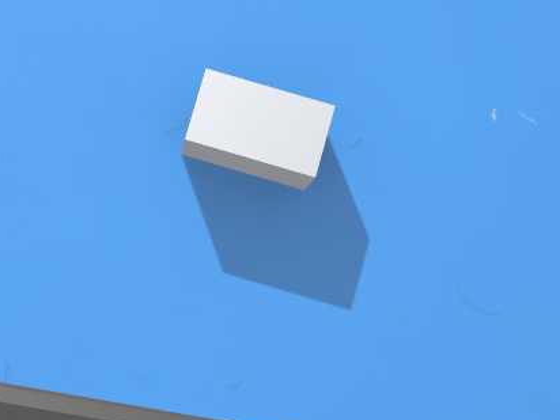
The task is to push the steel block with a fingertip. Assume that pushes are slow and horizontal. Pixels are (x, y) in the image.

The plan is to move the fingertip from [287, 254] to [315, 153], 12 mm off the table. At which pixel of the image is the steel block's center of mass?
[256, 130]

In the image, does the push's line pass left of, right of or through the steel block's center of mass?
Right of it

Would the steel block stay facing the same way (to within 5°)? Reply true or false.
false
